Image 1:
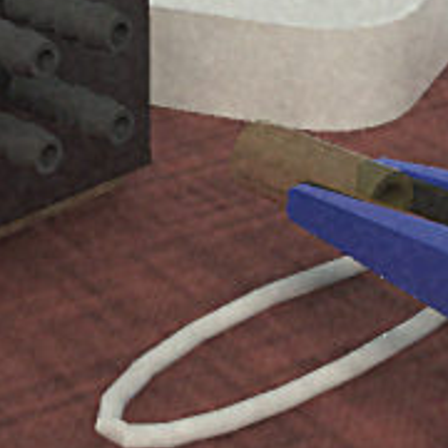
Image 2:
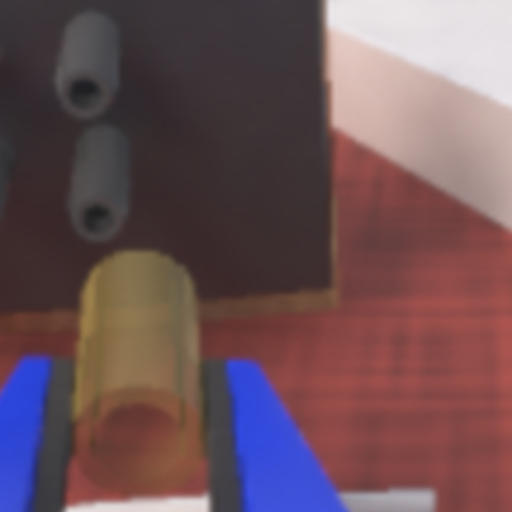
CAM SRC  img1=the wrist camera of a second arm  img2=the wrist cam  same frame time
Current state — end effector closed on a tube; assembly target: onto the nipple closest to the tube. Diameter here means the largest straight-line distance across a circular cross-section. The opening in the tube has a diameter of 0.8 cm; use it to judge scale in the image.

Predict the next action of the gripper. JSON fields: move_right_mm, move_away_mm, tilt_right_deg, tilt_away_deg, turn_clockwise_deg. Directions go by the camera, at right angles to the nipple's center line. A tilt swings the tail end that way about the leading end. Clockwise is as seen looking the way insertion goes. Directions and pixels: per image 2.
{"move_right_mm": -5.0, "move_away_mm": 1.7, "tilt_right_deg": 0, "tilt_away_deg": -1, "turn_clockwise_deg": 0}
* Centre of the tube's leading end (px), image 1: (253, 153)
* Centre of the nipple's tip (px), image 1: (121, 126)
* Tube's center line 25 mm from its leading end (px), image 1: (380, 203)
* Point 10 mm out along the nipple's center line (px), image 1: (165, 144)
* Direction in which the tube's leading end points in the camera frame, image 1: [-0.72, -0.34, 0.61]
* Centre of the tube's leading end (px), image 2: (139, 299)
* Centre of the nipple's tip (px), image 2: (97, 219)
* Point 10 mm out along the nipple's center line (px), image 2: (94, 254)
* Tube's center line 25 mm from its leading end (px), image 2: (138, 432)
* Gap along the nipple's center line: 24 mm
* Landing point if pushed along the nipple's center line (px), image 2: (140, 207)
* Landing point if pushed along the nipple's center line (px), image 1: (143, 111)
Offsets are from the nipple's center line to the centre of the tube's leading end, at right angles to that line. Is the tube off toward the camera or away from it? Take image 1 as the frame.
away
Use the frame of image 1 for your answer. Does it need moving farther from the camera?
No.
